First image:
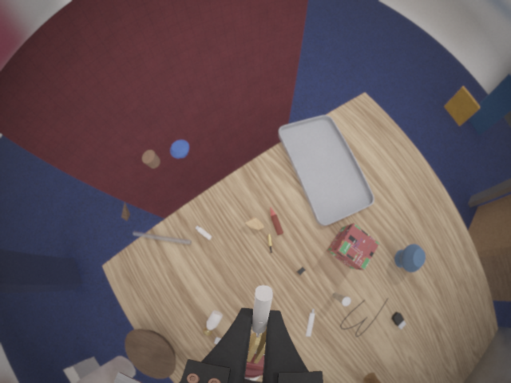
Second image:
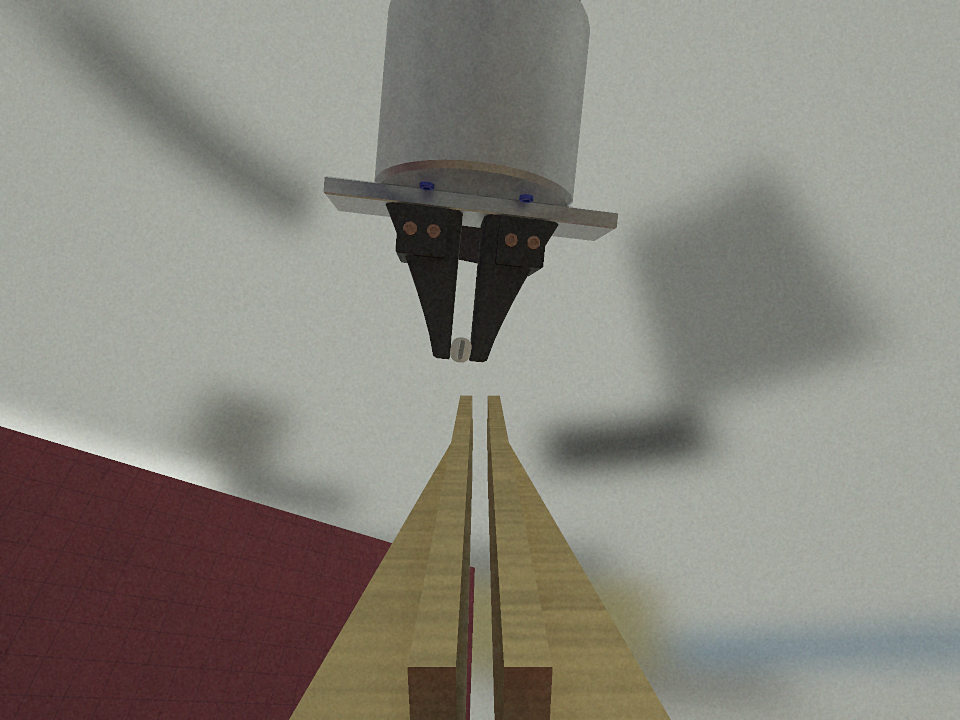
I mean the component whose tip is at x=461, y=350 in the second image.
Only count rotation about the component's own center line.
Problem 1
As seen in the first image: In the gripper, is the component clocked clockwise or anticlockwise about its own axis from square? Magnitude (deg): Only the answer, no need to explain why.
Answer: anticlockwise, 5 degrees
